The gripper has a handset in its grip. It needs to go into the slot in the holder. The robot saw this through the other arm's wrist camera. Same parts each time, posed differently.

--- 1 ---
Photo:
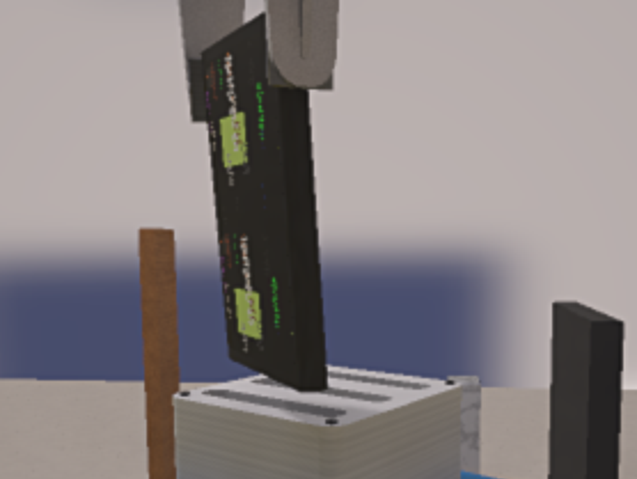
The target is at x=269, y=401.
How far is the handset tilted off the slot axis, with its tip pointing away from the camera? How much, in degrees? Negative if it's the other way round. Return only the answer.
3

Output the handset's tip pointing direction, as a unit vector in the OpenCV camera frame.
[0.07, 0.98, 0.18]

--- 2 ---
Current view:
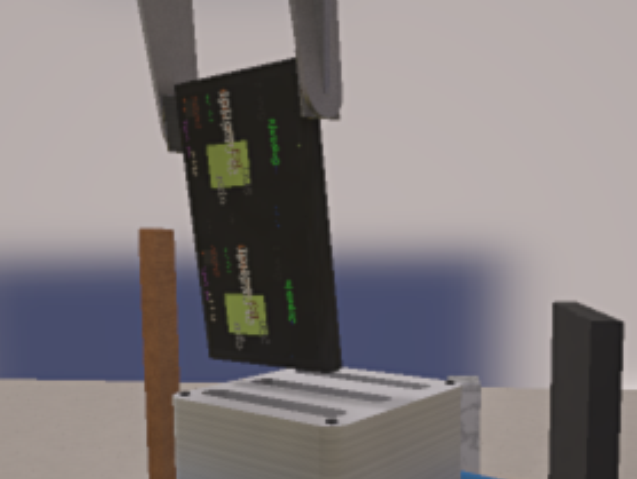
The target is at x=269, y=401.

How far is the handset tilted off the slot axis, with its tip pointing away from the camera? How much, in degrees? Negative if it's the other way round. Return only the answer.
5

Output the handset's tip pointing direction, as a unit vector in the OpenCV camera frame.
[0.09, 0.97, 0.21]

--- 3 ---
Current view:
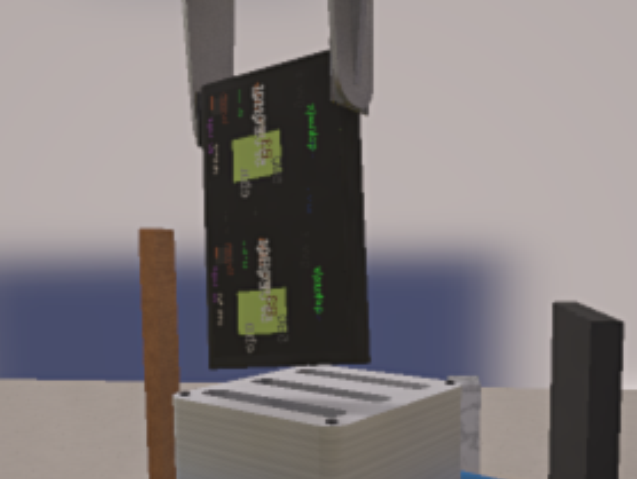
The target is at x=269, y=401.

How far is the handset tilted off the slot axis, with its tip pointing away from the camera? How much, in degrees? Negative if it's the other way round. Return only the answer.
-10

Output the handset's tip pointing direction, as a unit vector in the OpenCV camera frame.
[0.04, 1.00, -0.06]

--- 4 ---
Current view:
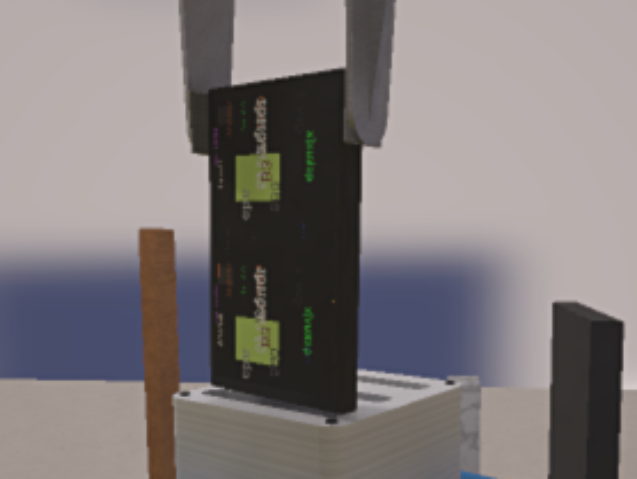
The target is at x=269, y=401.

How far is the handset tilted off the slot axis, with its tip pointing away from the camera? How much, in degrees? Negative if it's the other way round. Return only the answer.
1

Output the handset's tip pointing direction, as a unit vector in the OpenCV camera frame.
[-0.01, 0.99, 0.14]

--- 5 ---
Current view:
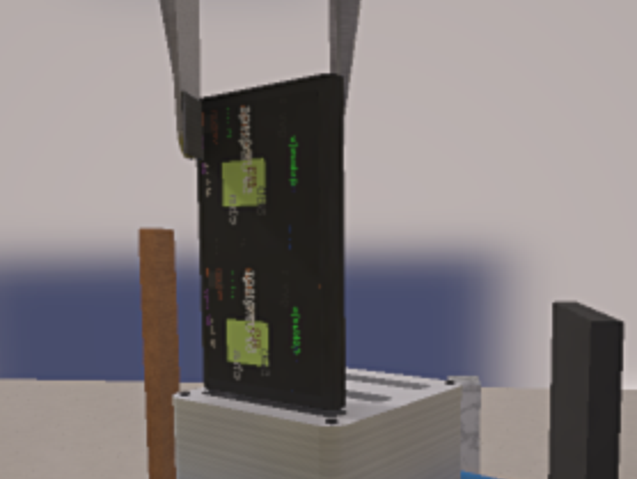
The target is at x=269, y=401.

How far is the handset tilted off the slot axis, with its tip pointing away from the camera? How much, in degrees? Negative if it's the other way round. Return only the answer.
0

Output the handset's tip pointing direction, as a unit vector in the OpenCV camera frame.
[0.01, 0.99, 0.12]

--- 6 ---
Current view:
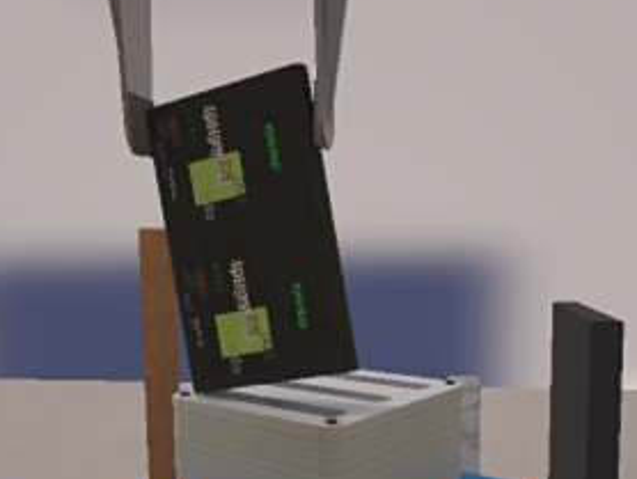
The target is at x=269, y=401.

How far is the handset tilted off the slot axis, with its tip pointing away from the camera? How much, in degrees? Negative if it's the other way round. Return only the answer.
-6

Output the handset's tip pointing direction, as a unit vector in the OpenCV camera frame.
[0.17, 0.99, 0.02]

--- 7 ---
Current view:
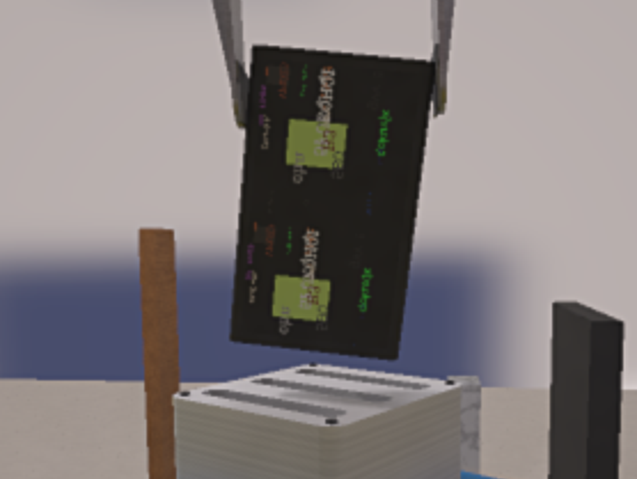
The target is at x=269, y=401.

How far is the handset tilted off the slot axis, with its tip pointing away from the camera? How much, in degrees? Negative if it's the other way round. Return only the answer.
6

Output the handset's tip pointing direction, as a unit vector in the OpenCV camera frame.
[-0.10, 0.97, 0.22]

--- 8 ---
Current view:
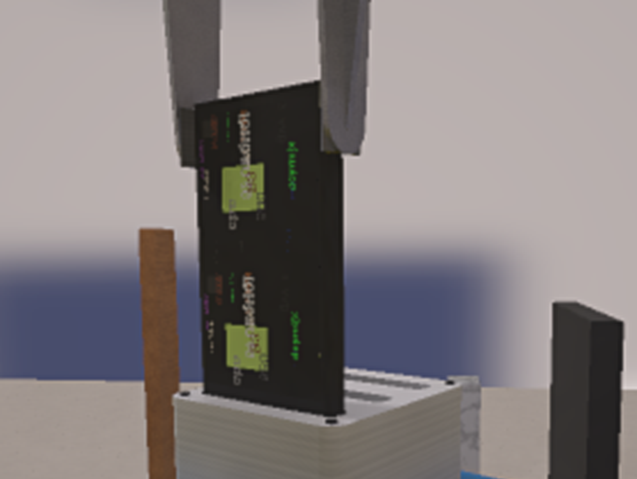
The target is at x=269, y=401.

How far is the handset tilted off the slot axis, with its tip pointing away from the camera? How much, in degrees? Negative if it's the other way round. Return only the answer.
0

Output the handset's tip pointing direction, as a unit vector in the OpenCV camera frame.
[0.01, 0.99, 0.12]
